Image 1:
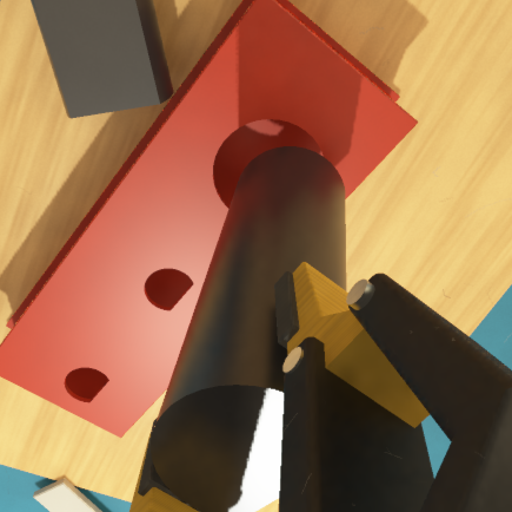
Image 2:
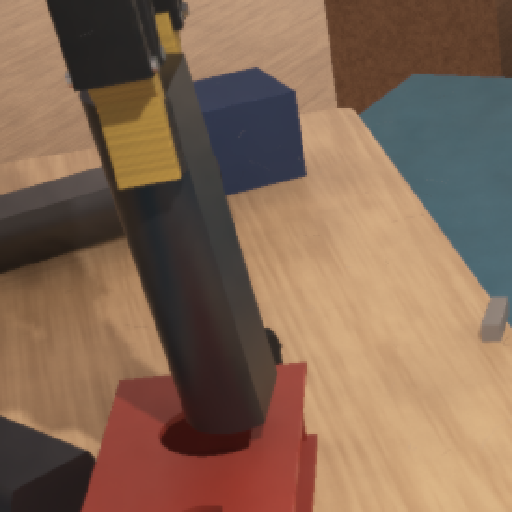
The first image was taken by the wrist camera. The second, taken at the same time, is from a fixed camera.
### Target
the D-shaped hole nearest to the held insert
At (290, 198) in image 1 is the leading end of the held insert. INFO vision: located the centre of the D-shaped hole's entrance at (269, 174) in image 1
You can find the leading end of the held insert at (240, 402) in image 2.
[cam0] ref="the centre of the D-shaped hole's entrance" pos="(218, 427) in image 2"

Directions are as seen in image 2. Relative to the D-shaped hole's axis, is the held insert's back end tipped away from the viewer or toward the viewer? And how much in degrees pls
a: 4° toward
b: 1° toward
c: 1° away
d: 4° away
a

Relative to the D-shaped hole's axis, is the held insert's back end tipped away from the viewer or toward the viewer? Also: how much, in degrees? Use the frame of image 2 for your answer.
Toward, 4°

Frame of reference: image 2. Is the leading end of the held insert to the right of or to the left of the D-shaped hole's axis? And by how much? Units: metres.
Right, 0.0088 m

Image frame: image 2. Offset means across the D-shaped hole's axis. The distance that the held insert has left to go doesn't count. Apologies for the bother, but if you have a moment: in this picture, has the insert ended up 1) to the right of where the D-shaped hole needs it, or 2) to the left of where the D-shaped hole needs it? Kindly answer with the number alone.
1

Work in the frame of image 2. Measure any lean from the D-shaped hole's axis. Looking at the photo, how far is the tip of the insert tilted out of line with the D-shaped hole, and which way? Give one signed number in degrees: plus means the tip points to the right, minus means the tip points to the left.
7°

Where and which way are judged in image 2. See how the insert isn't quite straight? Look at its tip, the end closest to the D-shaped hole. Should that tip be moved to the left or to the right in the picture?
Left
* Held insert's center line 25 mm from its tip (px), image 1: (284, 232)
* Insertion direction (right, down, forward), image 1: [-0.02, -0.51, 0.86]
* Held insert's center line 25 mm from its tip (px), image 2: (220, 338)
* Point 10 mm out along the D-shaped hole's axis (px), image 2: (213, 401)
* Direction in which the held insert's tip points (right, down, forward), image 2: [0.19, 0.81, 0.56]
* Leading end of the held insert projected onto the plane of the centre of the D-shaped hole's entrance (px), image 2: (244, 425)
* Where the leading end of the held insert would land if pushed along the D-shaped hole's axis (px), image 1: (288, 187)
